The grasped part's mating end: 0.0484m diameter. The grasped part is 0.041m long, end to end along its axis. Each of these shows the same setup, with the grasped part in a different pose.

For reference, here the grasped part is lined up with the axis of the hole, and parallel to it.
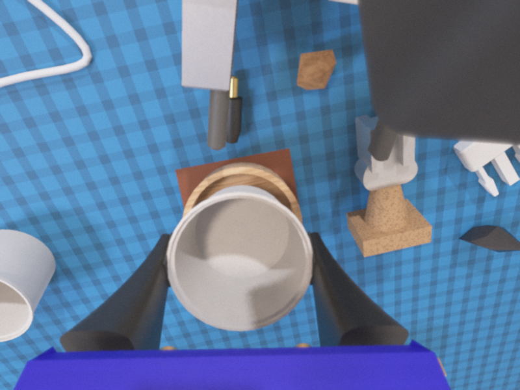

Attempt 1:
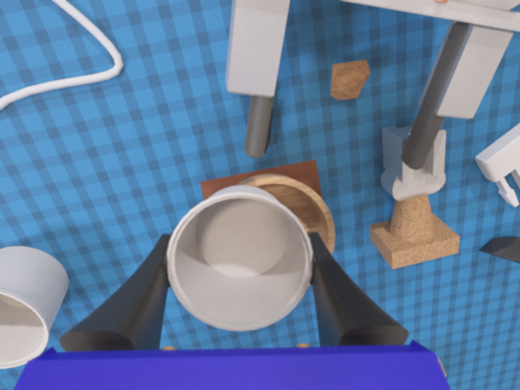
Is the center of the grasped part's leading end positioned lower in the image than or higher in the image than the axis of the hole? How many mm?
higher, 4.2 mm
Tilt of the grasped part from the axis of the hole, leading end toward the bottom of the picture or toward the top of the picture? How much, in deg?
up, 4°
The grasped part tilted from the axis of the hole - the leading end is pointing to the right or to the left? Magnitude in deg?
right, 2°
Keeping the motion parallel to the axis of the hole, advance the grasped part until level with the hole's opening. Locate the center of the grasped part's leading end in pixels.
(242, 231)
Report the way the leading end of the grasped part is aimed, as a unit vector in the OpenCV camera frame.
[-0.03, -0.18, 0.98]

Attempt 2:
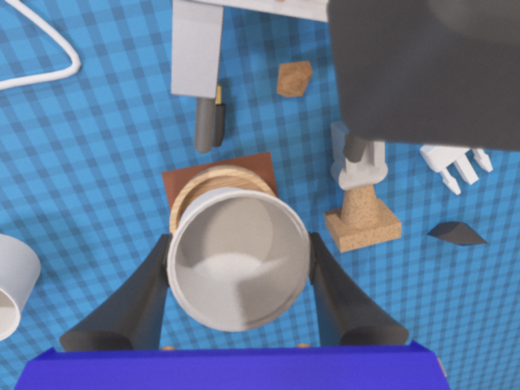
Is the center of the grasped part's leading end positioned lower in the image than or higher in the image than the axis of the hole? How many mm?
higher, 1.1 mm
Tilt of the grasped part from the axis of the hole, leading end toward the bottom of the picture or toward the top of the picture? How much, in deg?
down, 1°
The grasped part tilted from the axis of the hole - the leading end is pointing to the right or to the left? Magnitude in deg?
left, 8°
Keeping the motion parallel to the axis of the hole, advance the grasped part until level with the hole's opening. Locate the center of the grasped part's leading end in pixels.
(227, 223)
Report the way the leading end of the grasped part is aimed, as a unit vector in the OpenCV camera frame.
[-0.24, -0.14, 0.96]

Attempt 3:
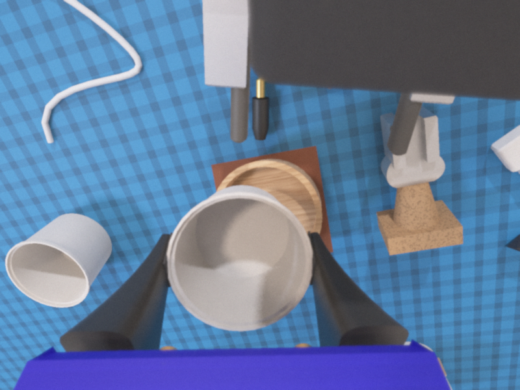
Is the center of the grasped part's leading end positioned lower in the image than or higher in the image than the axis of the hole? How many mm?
lower, 2.9 mm
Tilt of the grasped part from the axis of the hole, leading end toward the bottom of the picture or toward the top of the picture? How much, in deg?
up, 2°
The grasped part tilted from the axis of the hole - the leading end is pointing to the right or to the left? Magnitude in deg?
left, 11°
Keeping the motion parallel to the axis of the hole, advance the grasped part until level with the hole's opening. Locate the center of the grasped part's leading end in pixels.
(252, 221)
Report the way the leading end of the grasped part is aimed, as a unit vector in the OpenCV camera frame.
[-0.03, -0.18, 0.98]

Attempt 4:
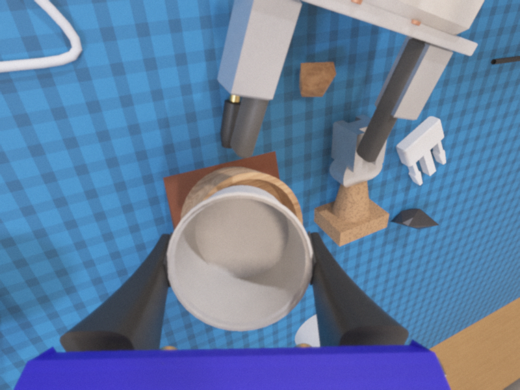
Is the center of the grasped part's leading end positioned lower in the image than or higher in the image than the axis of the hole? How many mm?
higher, 3.1 mm
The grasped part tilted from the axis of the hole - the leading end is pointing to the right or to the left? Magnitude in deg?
right, 21°
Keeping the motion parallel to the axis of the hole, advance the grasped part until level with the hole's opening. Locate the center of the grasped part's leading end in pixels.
(236, 228)
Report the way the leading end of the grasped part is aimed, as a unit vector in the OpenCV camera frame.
[-0.03, -0.18, 0.98]

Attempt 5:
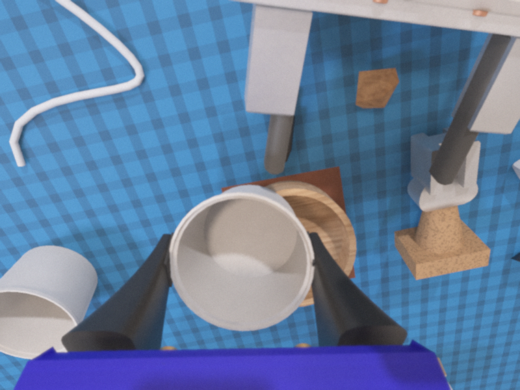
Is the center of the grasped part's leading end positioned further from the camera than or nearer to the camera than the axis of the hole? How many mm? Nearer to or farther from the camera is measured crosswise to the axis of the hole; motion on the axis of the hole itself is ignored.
nearer, 12.0 mm
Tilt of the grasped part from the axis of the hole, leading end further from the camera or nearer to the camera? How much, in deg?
0°
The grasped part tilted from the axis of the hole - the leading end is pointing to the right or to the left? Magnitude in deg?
right, 3°
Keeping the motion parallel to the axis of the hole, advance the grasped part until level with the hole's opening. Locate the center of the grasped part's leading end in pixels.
(250, 230)
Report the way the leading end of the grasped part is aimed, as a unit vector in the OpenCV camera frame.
[0.06, -0.19, 0.98]

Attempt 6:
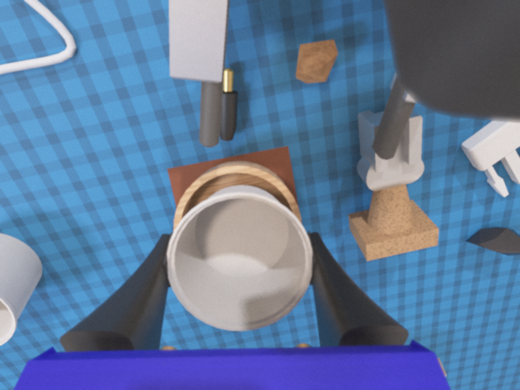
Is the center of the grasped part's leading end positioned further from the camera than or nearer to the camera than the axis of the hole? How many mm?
further, 1.5 mm
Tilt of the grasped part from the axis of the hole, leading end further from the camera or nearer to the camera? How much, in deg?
0°
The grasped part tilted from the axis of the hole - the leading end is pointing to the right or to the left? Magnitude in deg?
0°
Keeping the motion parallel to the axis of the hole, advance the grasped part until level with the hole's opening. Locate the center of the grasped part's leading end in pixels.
(242, 232)
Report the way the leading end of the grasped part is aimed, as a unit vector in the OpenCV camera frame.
[-0.04, -0.18, 0.98]

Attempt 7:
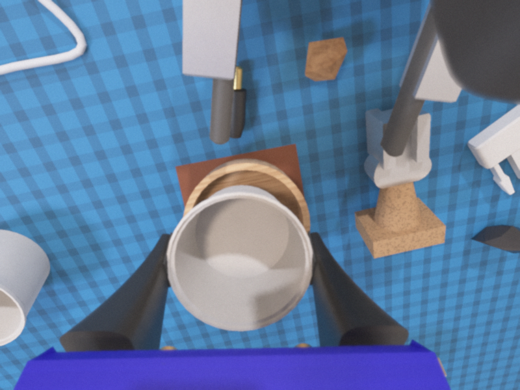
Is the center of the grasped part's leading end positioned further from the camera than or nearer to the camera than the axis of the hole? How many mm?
further, 3.0 mm
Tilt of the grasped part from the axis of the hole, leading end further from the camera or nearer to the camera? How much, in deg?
0°
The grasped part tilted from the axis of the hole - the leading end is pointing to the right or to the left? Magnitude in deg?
0°
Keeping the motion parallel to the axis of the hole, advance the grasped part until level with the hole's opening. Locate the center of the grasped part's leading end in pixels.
(242, 232)
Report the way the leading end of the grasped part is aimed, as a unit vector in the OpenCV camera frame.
[-0.03, -0.18, 0.98]
